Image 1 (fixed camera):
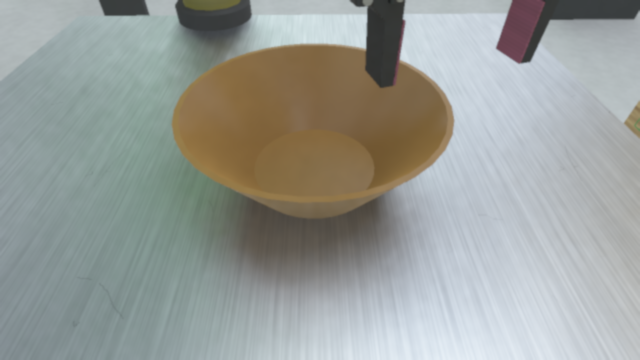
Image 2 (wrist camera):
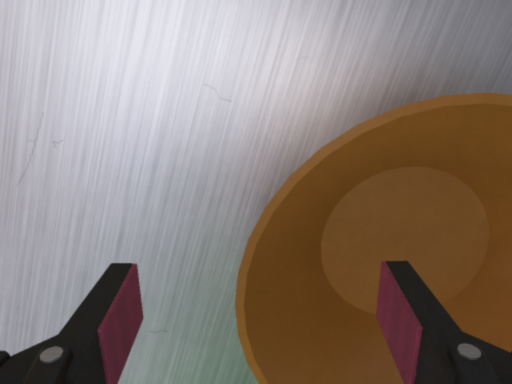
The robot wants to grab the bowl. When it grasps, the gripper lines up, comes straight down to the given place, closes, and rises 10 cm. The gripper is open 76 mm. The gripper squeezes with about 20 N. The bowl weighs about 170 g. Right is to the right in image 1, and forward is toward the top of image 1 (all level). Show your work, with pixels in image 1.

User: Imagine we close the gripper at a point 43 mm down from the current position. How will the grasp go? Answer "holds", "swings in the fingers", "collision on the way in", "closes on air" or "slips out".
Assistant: Open fingertips: (378, 140) and (483, 118)
Their height above the table: 35 mm
Way in: clear.
The fingers overlap it by 20 mm from their tips.
Width at the pads: 24 mm
Once gripped, the pads press on it about 20° from head-on.
Weight: about 170 g
Center of mass: (314, 143), 73 mm horizontally from the middle of where it's gripped
That's more twist than the pads can resist.
Answer: swings in the fingers
